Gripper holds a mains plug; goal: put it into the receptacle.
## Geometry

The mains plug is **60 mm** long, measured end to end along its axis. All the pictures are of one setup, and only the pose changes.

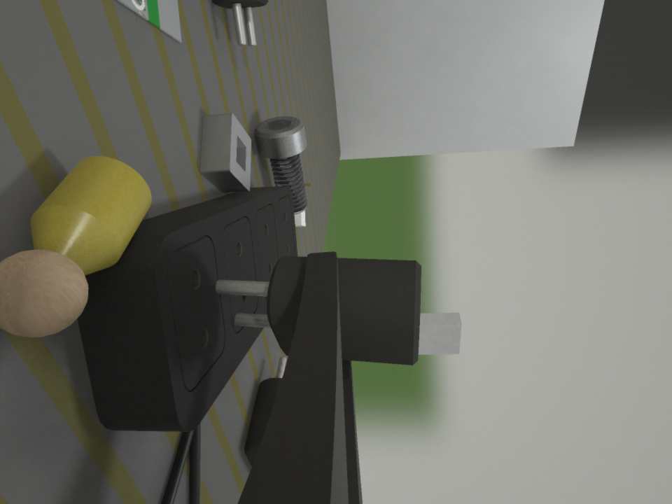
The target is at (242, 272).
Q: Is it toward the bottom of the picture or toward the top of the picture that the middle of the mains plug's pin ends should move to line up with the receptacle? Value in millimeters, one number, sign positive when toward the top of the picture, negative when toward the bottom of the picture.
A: 10.9
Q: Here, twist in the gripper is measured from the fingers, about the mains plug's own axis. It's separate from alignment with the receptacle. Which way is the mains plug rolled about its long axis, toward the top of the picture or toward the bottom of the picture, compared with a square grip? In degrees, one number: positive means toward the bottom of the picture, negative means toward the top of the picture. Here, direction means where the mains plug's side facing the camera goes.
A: 4
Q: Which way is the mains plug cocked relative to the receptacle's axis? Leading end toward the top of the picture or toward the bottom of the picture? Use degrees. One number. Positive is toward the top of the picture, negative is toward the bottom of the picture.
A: 4
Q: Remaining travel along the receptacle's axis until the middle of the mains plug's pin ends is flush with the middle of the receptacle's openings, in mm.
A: 5.8 mm

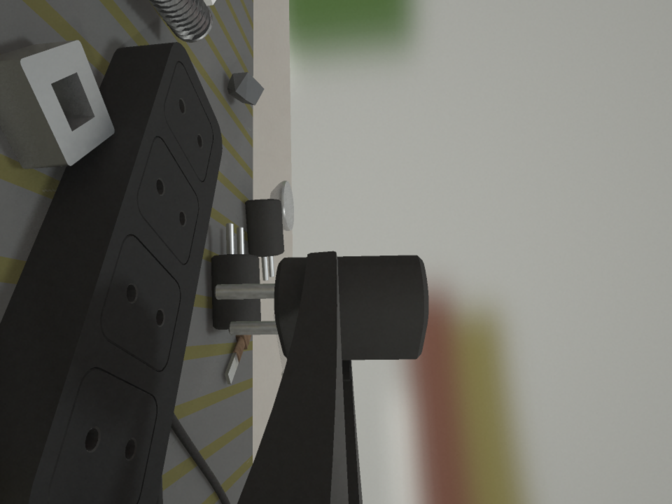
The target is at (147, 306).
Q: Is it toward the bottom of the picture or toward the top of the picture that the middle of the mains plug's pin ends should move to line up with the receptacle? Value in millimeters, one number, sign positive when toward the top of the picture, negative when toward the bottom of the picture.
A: 2.4
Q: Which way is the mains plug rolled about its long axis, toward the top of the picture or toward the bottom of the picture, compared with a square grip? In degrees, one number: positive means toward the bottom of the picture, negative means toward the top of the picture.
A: 0
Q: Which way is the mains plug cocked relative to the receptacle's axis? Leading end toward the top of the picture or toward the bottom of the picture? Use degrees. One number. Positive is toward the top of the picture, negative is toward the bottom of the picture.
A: 1
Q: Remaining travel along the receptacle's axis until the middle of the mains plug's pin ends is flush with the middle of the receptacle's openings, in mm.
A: 25.5 mm

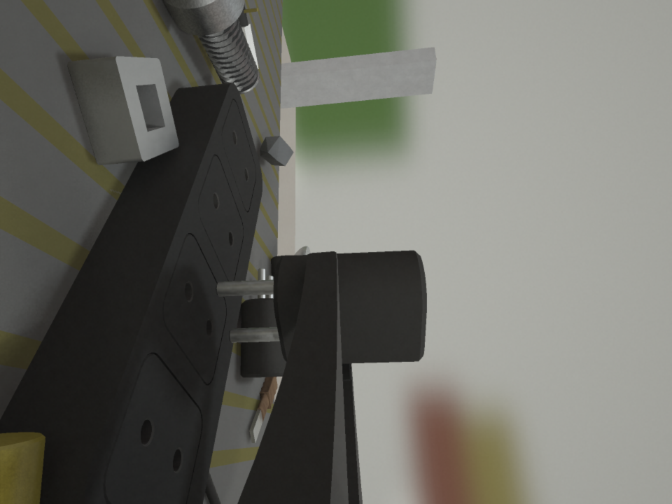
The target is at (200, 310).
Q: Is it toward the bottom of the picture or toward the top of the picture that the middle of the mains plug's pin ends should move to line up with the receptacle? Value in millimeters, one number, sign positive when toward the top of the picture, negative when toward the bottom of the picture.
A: 1.3
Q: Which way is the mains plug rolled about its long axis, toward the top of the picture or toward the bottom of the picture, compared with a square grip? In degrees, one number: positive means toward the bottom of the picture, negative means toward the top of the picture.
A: -13
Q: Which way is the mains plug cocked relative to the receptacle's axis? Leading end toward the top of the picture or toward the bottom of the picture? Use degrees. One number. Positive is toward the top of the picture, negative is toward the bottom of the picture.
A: 1
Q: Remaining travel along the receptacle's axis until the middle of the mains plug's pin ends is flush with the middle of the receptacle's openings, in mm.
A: 6.9 mm
